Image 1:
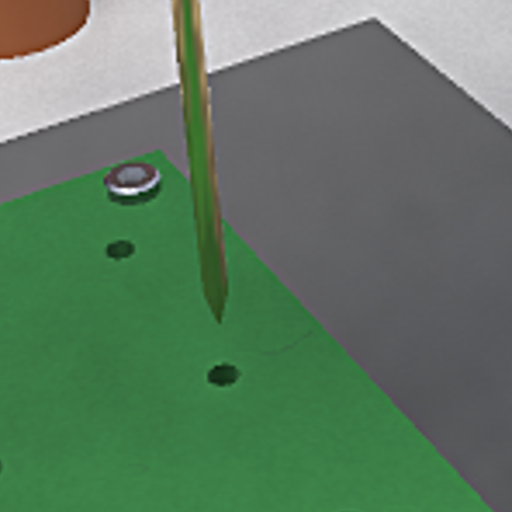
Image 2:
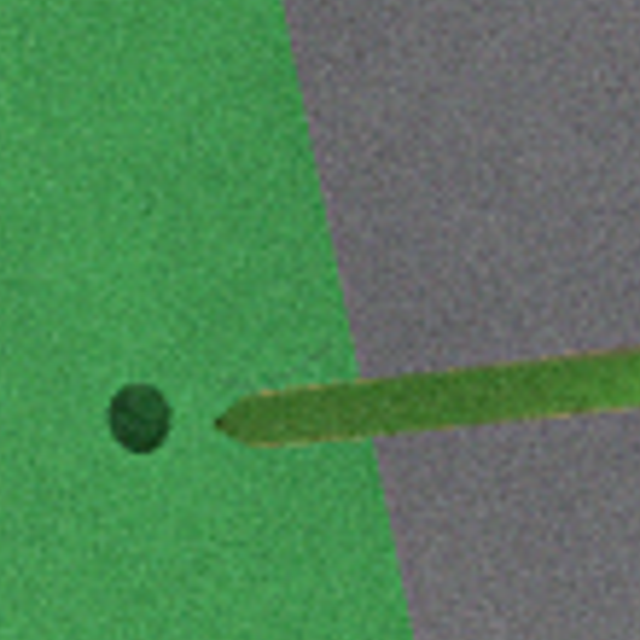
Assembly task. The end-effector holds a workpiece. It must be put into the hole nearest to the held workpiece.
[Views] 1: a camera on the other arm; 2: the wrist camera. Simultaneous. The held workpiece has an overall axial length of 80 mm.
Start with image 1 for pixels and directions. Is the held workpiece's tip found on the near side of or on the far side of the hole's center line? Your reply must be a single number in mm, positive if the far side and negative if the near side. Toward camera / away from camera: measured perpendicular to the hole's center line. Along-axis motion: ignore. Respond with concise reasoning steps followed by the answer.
Image 1: tip at (219, 322), hole at (223, 375)
Image 2: tip at (215, 425), hole at (139, 418)
Let g be the gap along the axis, d the offset away from image 1's camera, and s the offset to the right in image 1
s ≈ 0.2 mm
In image 1 it looks 4.8 mm out along the axis: 0.78 g + 0.63 d = 4.8
In image 2 it looks 0.7 mm across the axis (down is positive): -0.95 d + 0.32 s = 0.7
Solving: g = 6.7 mm, d = -0.7 mm
Final answer: -0.7
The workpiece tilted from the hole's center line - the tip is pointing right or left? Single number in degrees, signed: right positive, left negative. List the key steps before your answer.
Tip at (219, 322)
30 mm back along its center line: (188, 30)
If it were straight, that would be at (183, 29)
The difference has a component of 4.0 px right
At about 12.31 px/mm, that's 4.0 / 12.31 = 0.3 mm
Its tail end leans asin(0.3 / 30) = 1° that way, so its tip points left
Final answer: -1
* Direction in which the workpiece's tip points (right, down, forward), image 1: [0.06, 0.80, 0.60]
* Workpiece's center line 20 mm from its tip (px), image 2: (471, 396)
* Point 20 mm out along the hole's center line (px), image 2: (376, 383)
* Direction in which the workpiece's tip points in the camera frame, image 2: [-0.49, 0.09, 0.87]
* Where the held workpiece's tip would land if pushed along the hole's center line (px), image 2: (141, 435)
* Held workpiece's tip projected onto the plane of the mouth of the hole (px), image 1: (225, 379)
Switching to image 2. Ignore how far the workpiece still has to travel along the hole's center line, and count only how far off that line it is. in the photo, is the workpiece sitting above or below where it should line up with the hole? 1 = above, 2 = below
2
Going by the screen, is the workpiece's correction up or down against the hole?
The correction is up on the screen.
